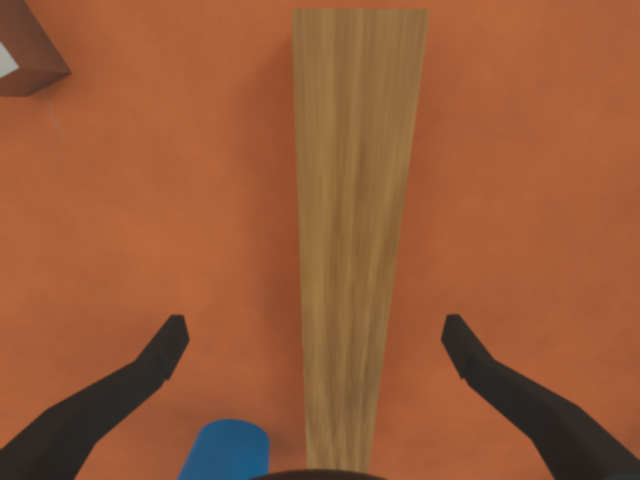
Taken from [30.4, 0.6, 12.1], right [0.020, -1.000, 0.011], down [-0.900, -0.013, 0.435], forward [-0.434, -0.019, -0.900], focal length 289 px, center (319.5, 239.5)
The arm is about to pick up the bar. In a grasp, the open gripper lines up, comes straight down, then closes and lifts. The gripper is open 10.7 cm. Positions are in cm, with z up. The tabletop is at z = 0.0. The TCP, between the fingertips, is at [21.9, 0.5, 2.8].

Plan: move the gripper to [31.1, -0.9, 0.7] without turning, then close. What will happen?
It's held firmly, and lifts cleanly.

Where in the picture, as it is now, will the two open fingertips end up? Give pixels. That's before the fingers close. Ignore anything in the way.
[205, 76] and [514, 79]
